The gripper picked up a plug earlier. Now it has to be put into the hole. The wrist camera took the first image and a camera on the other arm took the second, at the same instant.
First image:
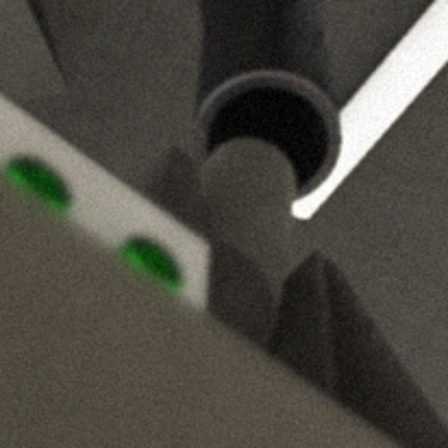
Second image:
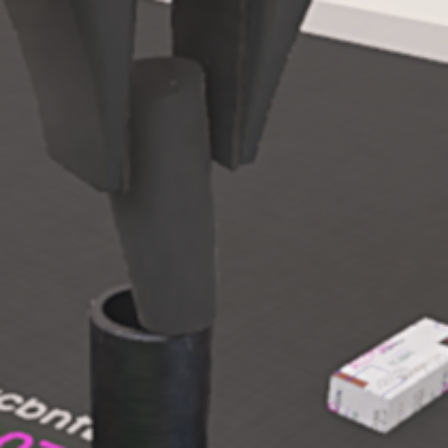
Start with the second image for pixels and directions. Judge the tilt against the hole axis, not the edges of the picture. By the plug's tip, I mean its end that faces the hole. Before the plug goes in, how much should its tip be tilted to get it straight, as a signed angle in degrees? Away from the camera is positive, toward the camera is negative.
-6°
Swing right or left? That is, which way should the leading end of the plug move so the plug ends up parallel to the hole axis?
left
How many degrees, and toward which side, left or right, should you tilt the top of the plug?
9 degrees, right
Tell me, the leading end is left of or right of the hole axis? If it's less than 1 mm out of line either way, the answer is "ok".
right
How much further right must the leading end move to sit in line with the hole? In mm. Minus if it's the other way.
-3.9
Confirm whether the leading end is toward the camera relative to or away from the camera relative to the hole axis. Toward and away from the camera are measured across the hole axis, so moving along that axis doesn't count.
toward
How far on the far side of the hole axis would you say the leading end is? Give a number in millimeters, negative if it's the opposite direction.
-3.6
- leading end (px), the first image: [248, 183]
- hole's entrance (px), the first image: [267, 143]
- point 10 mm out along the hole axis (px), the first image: [269, 182]
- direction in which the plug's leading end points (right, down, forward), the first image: [0.14, -0.39, 0.91]
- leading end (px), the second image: [179, 312]
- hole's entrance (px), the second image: [152, 308]
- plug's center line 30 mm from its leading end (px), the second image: [148, 107]
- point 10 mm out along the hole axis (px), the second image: [153, 243]
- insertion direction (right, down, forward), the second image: [-0.02, 0.84, 0.55]
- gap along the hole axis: 1.2 mm
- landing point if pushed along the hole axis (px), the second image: [179, 320]
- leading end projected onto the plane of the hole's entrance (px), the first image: [248, 178]
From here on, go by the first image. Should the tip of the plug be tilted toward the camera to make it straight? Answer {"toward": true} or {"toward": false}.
{"toward": true}
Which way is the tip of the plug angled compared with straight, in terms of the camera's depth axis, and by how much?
Away from the camera, 7°
